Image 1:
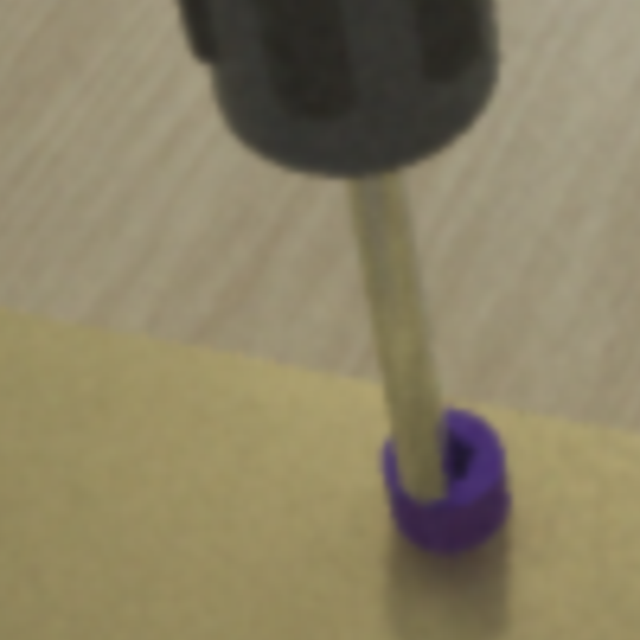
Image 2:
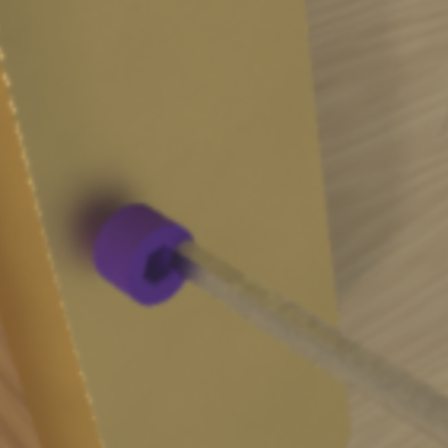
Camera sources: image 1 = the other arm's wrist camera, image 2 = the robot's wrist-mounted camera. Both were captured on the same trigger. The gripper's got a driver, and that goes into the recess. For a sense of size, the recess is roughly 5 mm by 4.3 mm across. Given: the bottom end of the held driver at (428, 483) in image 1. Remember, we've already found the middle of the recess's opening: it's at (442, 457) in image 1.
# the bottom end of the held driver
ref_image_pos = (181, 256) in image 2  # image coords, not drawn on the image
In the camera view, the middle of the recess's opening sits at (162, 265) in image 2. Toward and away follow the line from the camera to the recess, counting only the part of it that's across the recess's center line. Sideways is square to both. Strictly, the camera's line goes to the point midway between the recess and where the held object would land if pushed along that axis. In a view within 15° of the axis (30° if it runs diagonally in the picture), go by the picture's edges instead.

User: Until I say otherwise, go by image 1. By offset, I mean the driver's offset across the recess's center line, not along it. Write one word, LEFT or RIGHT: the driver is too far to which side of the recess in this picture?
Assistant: LEFT

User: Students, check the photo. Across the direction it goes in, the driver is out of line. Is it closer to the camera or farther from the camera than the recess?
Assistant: Closer

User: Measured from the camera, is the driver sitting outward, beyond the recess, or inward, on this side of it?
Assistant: Inward

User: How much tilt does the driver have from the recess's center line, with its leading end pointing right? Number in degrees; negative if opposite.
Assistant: 0

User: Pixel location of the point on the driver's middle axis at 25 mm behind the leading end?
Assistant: (394, 287)

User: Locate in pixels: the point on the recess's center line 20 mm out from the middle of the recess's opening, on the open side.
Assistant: (415, 302)

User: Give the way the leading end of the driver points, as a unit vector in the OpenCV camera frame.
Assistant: [-0.01, 0.67, 0.74]

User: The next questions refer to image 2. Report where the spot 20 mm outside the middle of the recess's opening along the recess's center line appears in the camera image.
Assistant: (284, 344)

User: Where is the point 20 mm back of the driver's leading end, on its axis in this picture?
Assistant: (304, 333)

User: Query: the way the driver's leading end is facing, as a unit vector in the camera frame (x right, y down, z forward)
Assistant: [-0.78, -0.39, 0.49]

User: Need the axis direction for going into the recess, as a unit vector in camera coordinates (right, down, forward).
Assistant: [-0.78, -0.39, 0.49]

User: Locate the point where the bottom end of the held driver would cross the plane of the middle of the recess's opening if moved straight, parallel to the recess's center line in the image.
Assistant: (180, 255)

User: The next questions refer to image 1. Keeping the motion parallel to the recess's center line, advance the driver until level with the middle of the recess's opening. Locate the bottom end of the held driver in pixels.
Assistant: (429, 484)
